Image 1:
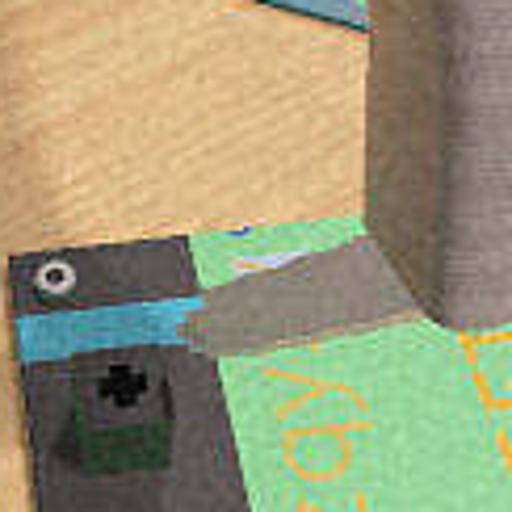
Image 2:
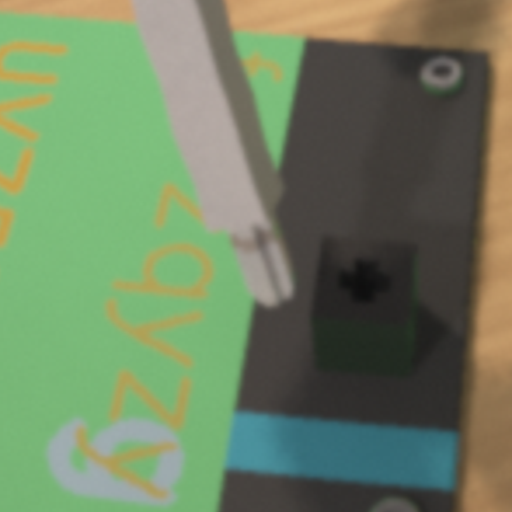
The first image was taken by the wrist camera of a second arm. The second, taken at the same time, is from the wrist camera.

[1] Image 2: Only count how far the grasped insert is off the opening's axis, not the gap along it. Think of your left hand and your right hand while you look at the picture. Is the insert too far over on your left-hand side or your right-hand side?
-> It's too far over on the left-hand side.
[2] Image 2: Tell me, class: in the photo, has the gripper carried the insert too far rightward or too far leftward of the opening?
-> It has carried it too far leftward.
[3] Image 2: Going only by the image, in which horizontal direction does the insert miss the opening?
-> Leftward
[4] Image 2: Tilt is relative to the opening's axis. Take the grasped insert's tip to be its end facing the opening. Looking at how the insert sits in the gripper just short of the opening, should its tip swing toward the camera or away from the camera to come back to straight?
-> Its tip should swing 30.5° away from the camera.
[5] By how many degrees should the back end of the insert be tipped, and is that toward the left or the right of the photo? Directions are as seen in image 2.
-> 11.6°, toward the right.
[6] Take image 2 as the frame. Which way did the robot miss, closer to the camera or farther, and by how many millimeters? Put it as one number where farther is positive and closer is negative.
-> -2.4 mm
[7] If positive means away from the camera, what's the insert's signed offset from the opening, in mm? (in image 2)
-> -2.4 mm
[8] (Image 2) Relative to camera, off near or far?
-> Near
